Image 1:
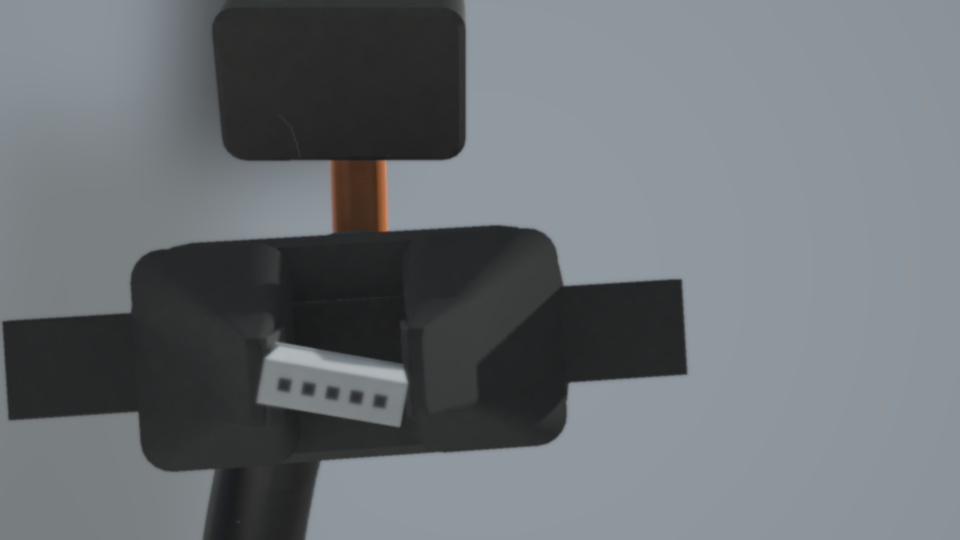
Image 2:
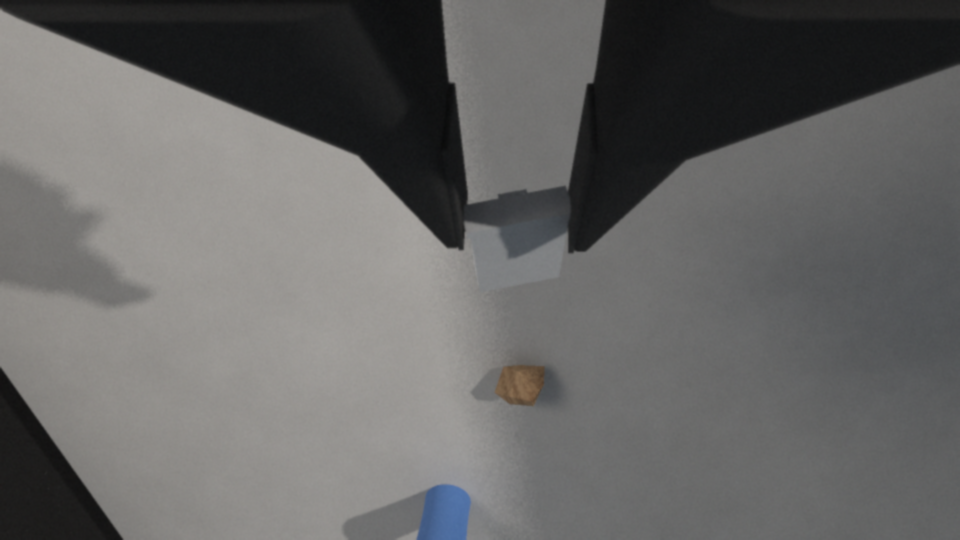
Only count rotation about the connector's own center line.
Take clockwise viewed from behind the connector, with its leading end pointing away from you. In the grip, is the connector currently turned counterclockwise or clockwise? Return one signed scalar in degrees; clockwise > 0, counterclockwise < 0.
-14
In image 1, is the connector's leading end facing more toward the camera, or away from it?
toward
